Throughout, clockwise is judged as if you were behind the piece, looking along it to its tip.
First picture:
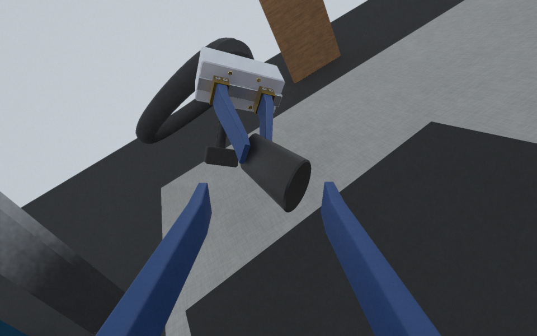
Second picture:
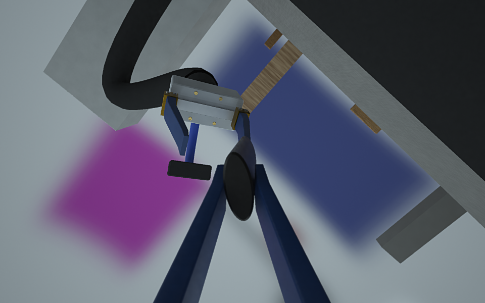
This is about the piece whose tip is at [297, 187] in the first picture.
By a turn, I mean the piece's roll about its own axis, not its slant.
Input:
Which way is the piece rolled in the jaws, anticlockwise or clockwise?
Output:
anticlockwise
